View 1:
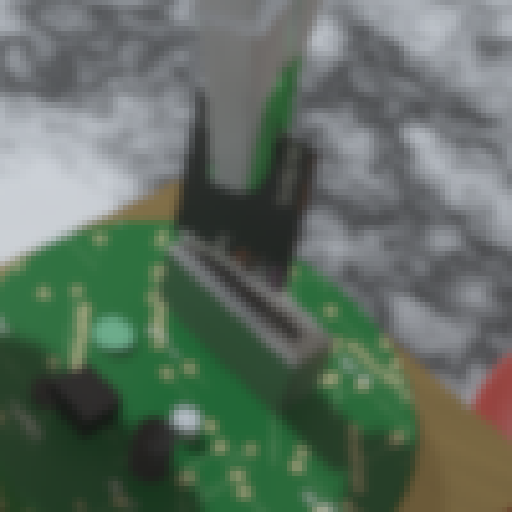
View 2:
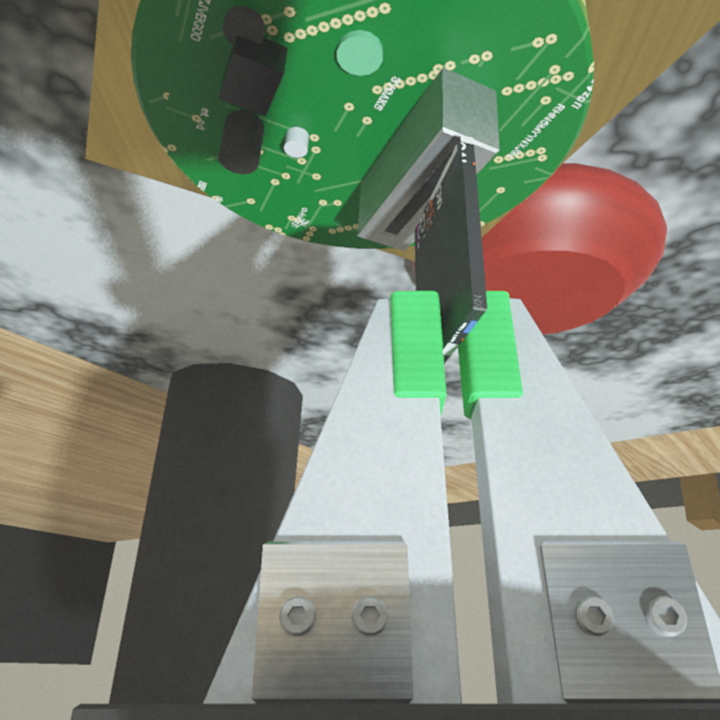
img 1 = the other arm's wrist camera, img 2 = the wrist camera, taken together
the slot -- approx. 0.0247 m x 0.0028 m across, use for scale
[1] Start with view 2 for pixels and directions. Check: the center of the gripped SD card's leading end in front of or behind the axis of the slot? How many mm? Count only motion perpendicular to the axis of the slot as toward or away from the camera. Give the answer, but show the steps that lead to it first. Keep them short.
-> View 2: leading end at (441, 187), slot at (421, 199)
View 1: leading end at (228, 260), slot at (249, 291)
Let g be the gap along the axis, d the offset away from view 2's camera, and s the offset to the right in view 2
s ≈ 3.5 mm
In view 2 it looks -1.8 mm out along the axis: 0.77 g + 0.63 d - 0.01 s = -1.8
In view 1 it looks -5.2 mm across the axis (right is positive): 1.0 d + 0.06 s = -5.2
Solving: g = 2.1 mm, d = -5.4 mm
Answer: 5.4 mm in front
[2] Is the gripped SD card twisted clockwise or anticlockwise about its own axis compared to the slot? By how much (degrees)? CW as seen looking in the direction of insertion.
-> 12 deg anticlockwise
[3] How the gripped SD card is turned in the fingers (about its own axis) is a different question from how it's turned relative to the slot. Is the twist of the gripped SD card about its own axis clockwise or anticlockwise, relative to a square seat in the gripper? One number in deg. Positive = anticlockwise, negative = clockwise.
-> -13
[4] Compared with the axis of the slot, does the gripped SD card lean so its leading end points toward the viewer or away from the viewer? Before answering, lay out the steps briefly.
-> If it were straight, the gripped SD card would be seen about 50° from end-on
It's seen about 48° from end-on
Its tail end leans 50 - 48 = 2° toward the viewer, so its leading end points away from the viewer
Answer: Away
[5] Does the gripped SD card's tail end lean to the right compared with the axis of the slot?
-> Yes
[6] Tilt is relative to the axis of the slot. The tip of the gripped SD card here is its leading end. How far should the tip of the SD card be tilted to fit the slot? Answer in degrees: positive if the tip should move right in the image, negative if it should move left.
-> +2°
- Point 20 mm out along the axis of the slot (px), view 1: (272, 211)
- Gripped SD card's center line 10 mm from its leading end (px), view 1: (237, 219)
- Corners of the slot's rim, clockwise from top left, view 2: (451, 153), (465, 159), (396, 236), (384, 232)
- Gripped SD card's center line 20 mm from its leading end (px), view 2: (445, 283)
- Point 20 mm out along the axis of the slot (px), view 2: (420, 293)
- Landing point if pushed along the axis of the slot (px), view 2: (441, 178)
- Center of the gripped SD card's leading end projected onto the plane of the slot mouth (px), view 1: (225, 268)
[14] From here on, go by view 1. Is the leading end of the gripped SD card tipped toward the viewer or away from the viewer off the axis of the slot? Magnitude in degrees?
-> 2 deg toward
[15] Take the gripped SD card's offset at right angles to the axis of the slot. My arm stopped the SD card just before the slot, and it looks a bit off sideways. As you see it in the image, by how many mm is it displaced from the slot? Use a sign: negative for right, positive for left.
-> +5.1 mm
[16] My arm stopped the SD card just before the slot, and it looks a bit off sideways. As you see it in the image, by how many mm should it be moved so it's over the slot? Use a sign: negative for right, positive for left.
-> -5.1 mm
